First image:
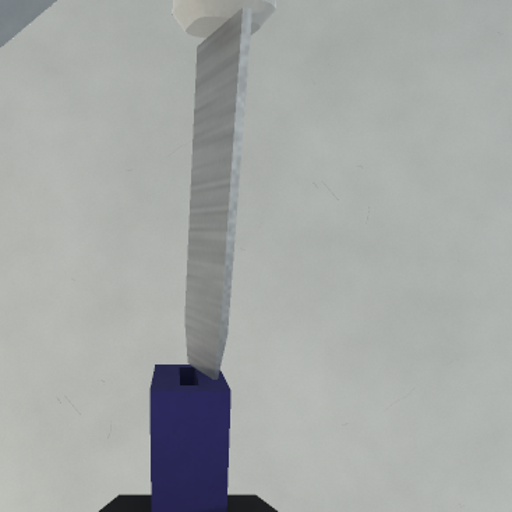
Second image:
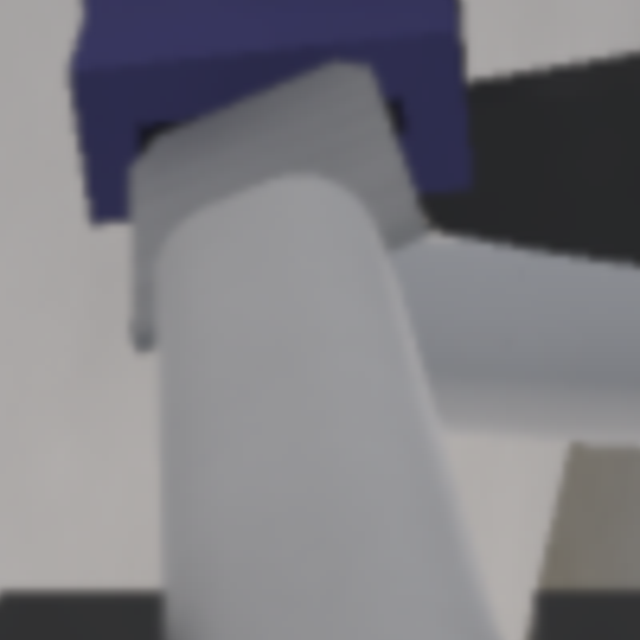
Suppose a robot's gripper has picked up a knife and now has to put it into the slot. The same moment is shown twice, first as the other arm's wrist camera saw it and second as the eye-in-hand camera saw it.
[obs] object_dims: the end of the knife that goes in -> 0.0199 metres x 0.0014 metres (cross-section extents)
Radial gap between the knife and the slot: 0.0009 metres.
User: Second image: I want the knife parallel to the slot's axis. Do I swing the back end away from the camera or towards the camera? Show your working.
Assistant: If it were straight, the knife would be seen about 16° from end-on
It's seen about 13° from end-on
Its back end leans 16 - 13 = 3° towards the camera, so its tip points away from the camera
Answer: away
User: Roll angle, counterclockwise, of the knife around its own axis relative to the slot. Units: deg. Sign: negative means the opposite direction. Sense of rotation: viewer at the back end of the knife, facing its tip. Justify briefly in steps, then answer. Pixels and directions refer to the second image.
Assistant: Across its tip, its midline runs from (162, 140) to (338, 66)
Matched to the slot, that would run from (154, 114) to (344, 92)
So it's rolled about 16° counterclockwise
Answer: +16
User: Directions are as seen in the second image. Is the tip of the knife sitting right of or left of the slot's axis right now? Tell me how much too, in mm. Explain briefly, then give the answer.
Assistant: Tip at (249, 103), slot at (271, 130)
Gap along the axis ≈ 0.7 mm
Pushed straight in, it lands at (249, 101)
Its miss has a component of 22.5 px left
Scale that way ≈ 12.44 px/mm
Offset = 22.5 / 12.44 = 1.8 mm
Answer: 1.8 mm left
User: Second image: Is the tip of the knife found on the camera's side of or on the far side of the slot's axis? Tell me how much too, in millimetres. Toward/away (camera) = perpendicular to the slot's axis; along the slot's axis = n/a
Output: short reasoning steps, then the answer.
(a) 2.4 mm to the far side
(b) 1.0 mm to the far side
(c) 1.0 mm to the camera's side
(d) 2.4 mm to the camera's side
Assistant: The second image: tip at (249, 103), slot at (271, 130)
The first image: tip at (201, 371), slot at (188, 375)
Let g be the gap along the axis, d the offset away from the second image's camera, and s the offset to the right in the second image
s ≈ -1.8 mm
In the second image it looks -2.1 mm out along the axis: 0.28 g + 0.96 d + 0.01 s = -2.1
In the first image it looks 0.9 mm out along the axis: 0.99 g + 0.02 d - 0.15 s = 0.9
Solving: g = 0.7 mm, d = -2.4 mm
Answer: d
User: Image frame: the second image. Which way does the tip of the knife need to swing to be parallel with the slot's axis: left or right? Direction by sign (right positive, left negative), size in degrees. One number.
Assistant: +3
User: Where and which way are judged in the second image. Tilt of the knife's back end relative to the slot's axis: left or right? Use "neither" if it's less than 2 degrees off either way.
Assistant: right
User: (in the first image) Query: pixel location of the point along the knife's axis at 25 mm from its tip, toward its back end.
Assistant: (210, 221)
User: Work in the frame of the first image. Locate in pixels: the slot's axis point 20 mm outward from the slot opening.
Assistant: (189, 257)
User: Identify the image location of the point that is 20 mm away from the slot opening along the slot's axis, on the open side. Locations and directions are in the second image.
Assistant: (268, 206)
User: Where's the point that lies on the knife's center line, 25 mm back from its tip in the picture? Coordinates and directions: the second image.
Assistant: (262, 182)
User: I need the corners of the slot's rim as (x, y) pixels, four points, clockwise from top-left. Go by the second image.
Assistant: (135, 125), (403, 97), (406, 135), (140, 162)
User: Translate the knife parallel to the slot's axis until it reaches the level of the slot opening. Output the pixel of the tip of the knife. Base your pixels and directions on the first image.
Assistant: (201, 374)
